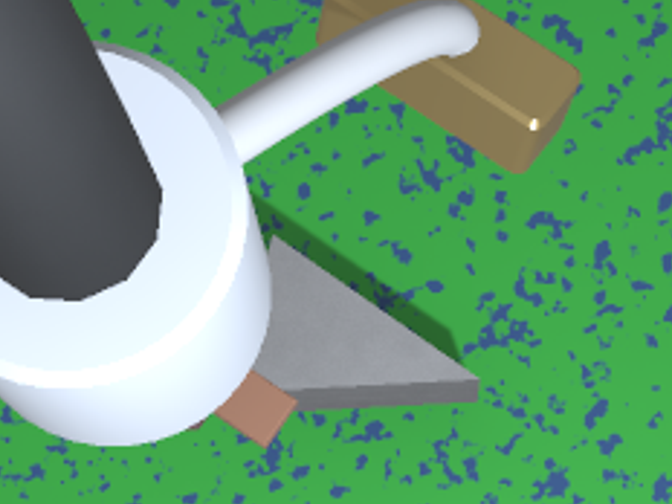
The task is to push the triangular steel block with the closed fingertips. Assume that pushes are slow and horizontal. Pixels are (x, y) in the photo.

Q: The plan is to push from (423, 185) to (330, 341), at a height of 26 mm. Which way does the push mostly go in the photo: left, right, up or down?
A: down

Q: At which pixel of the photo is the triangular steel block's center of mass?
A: (328, 348)

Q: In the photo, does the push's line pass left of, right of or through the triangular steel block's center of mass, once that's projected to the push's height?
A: Through it

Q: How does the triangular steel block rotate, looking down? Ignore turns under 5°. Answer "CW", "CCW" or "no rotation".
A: no rotation
